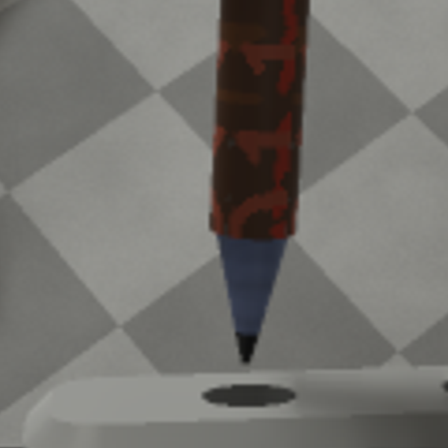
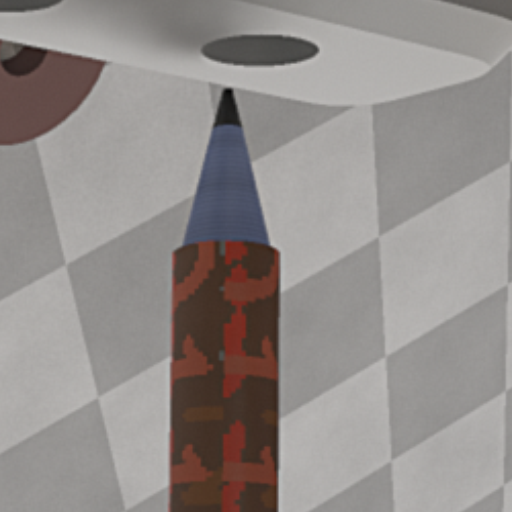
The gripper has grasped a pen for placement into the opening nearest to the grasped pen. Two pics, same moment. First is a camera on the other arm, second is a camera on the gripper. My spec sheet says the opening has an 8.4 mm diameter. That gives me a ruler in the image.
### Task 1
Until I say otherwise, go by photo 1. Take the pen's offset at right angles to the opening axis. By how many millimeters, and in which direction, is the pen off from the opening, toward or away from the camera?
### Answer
3 mm away from the camera

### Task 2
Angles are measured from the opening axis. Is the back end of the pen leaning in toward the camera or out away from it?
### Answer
toward

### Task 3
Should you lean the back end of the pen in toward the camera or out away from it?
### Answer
away

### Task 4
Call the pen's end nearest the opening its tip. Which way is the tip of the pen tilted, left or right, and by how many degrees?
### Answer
Left, 4 degrees

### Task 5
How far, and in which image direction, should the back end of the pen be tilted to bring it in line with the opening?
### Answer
4° to the left

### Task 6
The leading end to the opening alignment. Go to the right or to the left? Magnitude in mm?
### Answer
0 mm

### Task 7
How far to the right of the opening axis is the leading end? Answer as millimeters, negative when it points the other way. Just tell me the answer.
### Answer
0
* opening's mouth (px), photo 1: [249, 395]
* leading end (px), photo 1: [245, 363]
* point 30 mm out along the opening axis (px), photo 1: [245, 54]
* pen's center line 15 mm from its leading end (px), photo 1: [254, 200]
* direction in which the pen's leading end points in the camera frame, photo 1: [-0.05, 0.99, 0.16]
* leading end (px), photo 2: [227, 89]
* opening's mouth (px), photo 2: [259, 51]
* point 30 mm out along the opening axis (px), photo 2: [247, 471]
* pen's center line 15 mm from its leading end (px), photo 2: [225, 291]
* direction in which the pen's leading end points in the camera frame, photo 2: [0.02, -0.99, 0.11]
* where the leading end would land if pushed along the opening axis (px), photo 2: [228, 60]
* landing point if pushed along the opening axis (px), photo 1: [246, 386]

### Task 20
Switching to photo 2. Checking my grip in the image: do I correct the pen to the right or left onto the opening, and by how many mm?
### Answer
Right, 2 mm

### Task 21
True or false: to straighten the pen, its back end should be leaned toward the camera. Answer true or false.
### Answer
false

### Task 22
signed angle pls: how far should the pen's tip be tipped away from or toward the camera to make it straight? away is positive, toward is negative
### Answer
-6°
